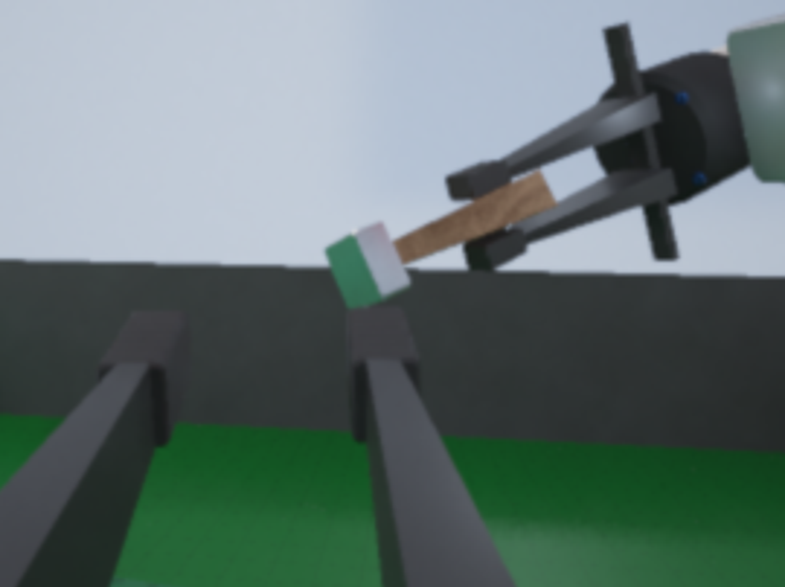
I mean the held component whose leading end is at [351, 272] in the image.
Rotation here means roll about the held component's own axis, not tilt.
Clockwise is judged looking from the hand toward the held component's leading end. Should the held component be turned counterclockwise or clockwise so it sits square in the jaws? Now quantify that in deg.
Counterclockwise, 17°
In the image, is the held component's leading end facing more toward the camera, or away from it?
Toward
